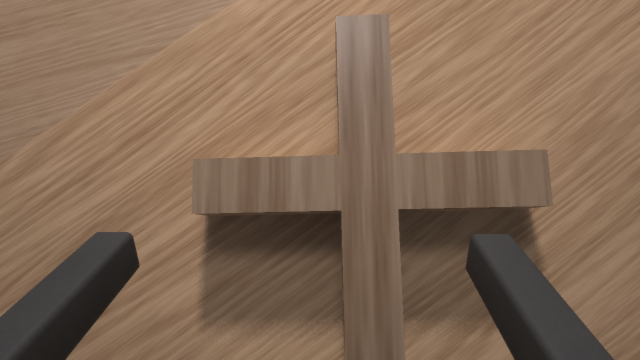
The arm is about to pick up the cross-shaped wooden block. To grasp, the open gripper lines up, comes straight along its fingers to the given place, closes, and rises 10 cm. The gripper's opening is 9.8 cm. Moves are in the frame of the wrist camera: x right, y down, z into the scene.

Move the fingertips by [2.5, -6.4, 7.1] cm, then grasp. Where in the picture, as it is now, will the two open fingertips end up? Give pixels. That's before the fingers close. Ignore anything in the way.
[259, 91] and [461, 89]

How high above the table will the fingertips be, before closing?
1.0 cm

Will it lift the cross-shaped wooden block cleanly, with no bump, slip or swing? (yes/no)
yes
